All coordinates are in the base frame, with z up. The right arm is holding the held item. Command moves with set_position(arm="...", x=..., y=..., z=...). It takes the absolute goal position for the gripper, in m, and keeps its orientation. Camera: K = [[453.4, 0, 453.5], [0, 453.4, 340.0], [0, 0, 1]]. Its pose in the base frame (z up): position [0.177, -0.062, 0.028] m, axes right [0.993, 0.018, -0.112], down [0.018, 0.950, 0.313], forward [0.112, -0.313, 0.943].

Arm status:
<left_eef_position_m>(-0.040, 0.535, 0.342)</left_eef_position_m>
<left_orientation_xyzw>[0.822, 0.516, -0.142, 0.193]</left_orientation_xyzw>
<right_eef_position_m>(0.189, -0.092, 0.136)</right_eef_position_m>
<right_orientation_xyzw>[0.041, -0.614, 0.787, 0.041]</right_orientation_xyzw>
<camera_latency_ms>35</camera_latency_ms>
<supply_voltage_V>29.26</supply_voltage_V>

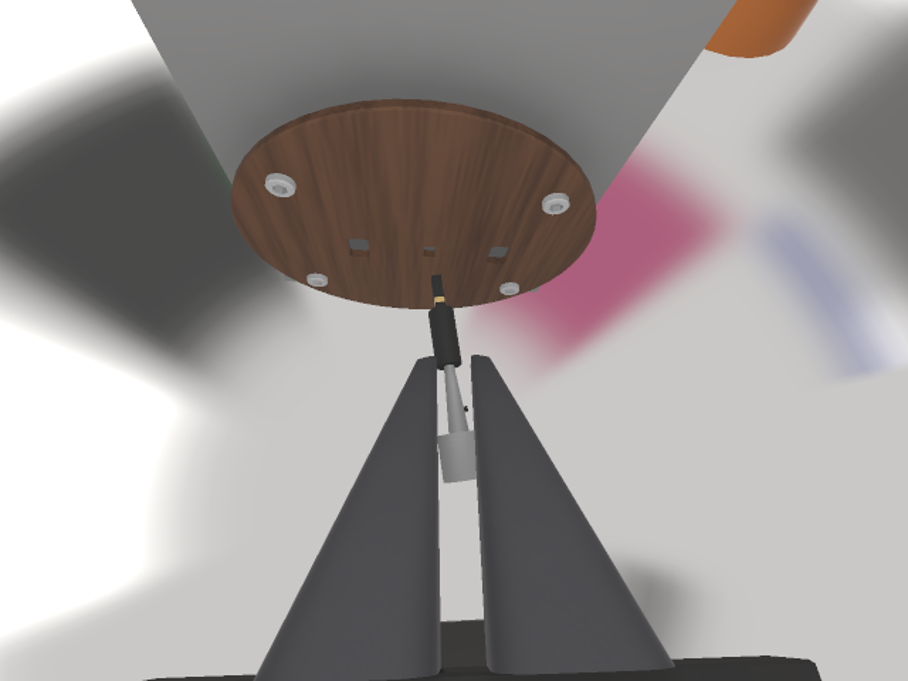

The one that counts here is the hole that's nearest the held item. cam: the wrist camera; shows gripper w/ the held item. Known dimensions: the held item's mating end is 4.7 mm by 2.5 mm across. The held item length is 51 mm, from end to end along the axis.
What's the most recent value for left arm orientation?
[0.822, 0.516, -0.142, 0.193]
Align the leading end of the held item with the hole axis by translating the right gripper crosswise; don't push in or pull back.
set_position(arm="right", x=0.187, y=-0.092, z=0.137)
